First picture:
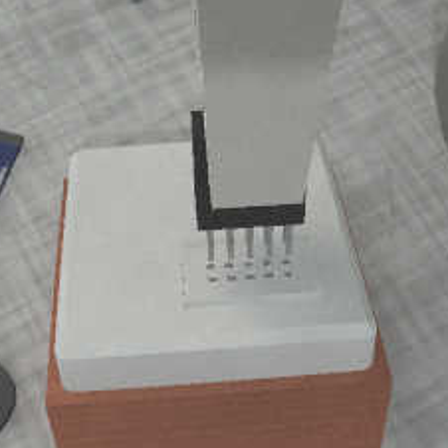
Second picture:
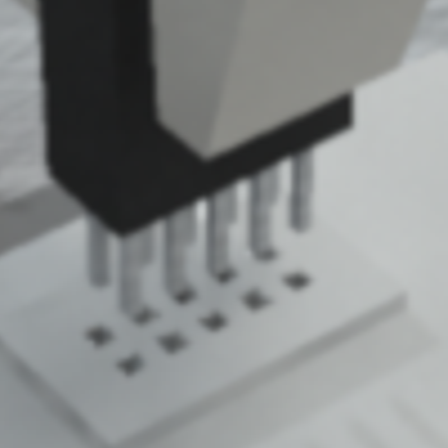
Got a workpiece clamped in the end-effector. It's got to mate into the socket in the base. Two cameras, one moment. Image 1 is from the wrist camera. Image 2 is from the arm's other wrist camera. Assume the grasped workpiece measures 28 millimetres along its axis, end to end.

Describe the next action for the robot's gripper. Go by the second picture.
It's lined up and straight, so guide it straight in.
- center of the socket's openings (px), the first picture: [249, 269]
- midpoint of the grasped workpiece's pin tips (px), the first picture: [249, 250]
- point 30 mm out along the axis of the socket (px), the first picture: [249, 133]
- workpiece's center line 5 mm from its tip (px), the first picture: [248, 229]
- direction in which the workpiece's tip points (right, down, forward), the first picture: [0.00, 0.72, 0.70]
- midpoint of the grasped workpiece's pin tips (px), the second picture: [201, 254]
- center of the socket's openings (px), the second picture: [199, 306]
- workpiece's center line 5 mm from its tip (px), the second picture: [201, 196]
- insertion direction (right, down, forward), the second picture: [0.00, 0.72, 0.70]
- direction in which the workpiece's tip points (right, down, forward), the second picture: [0.00, 0.72, 0.70]
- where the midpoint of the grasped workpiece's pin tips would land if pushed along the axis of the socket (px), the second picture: [201, 306]
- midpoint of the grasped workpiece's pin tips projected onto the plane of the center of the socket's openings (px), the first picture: [249, 269]
